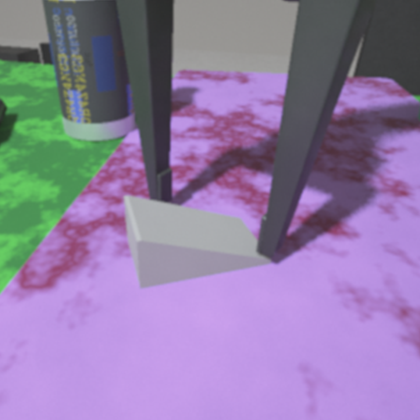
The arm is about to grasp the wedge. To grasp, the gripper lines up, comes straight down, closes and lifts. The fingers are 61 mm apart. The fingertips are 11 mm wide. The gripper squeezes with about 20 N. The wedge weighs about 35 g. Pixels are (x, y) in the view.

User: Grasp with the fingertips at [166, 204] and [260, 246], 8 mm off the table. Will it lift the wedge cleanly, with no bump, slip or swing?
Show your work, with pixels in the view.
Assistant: Way in: clear.
The fingers overlap it by 8 mm from their tips.
They meet a corner or a slope.
That's too steep for friction to hold.
Answer: No
